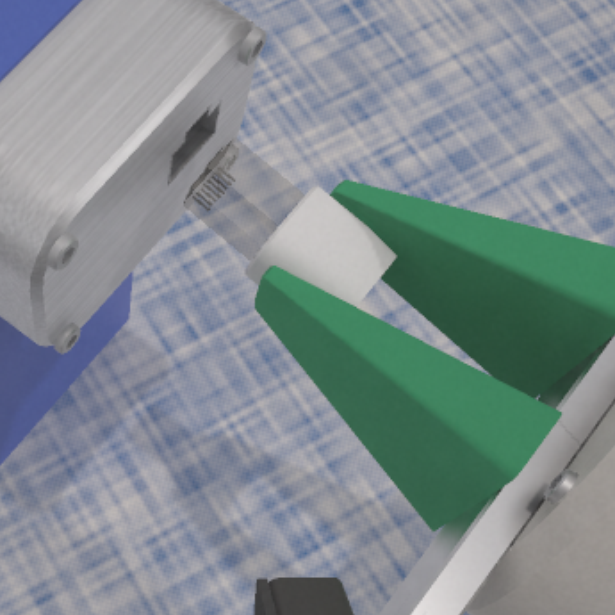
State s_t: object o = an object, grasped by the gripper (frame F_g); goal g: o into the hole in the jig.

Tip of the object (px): [207, 171]
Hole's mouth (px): [194, 143]
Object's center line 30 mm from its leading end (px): [349, 287]
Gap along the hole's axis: 4.4 mm
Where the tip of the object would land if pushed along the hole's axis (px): [186, 156]
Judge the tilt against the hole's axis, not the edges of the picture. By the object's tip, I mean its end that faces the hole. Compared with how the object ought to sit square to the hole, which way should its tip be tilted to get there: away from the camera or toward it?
Away from the camera
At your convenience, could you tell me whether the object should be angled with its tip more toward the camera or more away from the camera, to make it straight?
Away
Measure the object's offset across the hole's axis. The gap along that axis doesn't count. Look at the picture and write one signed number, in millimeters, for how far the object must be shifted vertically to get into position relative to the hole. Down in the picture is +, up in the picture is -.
-2.3 mm
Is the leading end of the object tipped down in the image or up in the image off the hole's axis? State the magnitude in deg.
Up, 5°
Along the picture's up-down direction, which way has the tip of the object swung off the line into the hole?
Upward
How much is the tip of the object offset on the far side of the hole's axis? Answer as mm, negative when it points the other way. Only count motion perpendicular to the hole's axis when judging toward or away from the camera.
0.2
